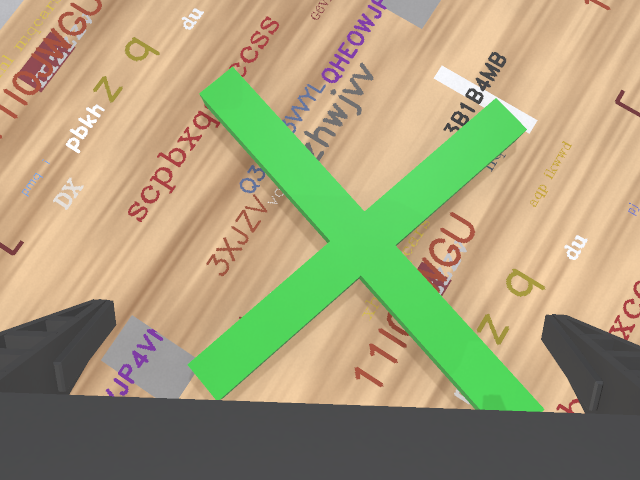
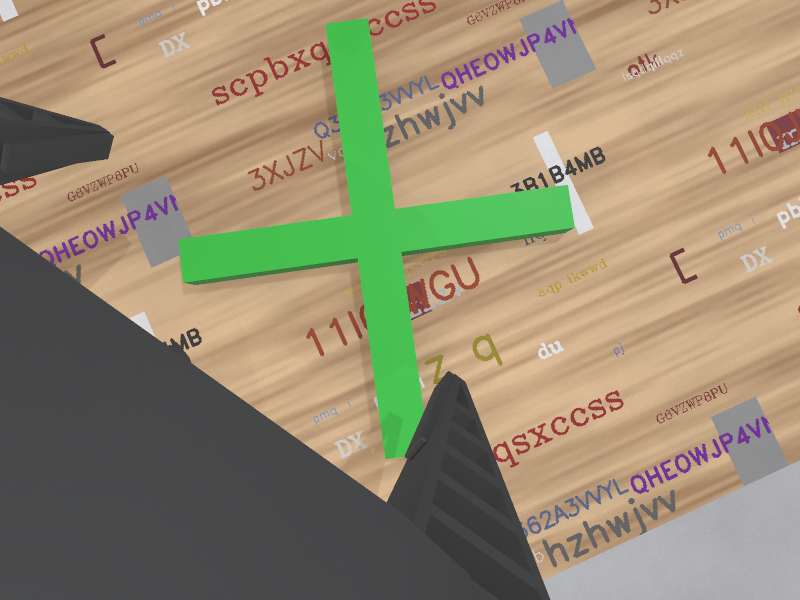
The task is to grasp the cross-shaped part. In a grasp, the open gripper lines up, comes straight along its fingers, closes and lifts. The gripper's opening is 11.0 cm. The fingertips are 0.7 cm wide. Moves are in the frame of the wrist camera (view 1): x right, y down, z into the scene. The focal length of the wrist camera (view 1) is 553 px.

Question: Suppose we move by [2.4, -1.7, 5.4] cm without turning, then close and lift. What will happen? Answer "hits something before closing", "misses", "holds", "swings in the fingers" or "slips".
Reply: holds

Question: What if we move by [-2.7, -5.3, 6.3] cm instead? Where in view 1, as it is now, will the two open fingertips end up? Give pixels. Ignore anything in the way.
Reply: [107, 147] and [402, 156]
